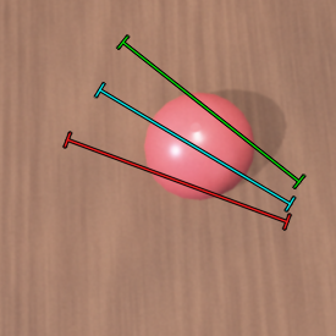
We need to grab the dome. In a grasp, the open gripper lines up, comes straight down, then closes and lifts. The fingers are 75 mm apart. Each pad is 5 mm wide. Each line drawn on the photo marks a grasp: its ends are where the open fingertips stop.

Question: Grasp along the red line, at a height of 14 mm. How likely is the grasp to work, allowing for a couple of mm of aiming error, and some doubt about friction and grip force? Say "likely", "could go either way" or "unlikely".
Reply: unlikely
